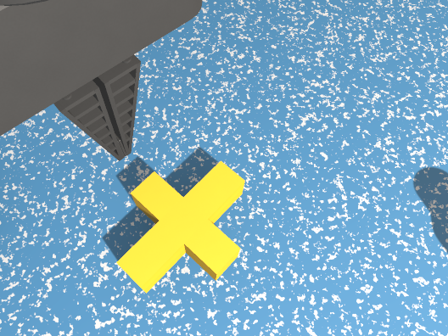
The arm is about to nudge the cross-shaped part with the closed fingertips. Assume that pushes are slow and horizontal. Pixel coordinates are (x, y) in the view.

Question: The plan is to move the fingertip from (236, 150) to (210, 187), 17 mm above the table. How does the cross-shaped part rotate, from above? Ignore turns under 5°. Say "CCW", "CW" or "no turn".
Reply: no turn
